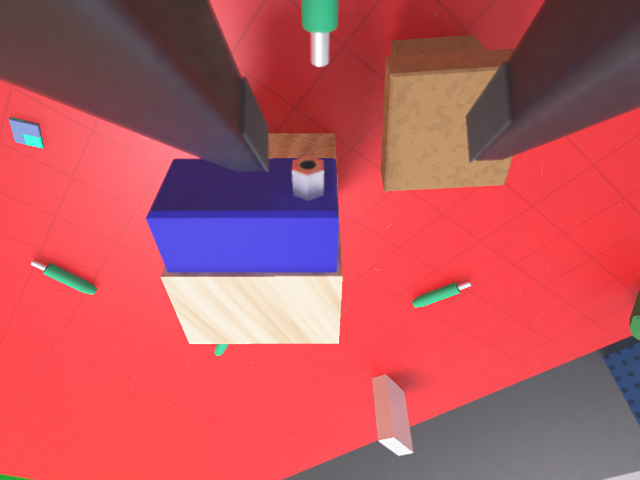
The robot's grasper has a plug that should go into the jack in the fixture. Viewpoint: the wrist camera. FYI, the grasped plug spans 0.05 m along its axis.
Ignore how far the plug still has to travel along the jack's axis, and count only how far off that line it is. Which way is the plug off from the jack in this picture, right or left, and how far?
Right, 4 mm

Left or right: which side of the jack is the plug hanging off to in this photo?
right

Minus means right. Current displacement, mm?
-4 mm

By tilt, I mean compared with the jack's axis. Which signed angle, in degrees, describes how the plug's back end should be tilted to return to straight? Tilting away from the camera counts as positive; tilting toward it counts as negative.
+7.4°

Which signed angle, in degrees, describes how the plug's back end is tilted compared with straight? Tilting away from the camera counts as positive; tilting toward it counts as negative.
-7.4°
